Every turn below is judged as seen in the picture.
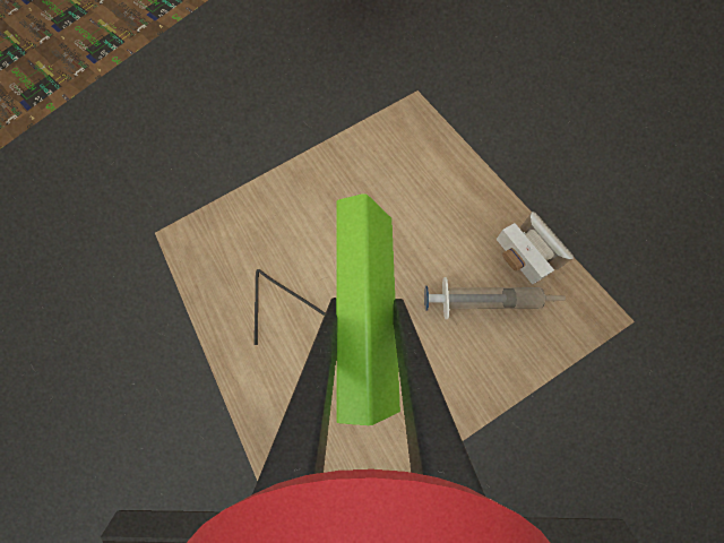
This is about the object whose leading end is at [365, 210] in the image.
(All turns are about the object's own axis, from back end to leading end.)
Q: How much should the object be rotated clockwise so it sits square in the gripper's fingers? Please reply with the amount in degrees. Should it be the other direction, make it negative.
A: +25.8
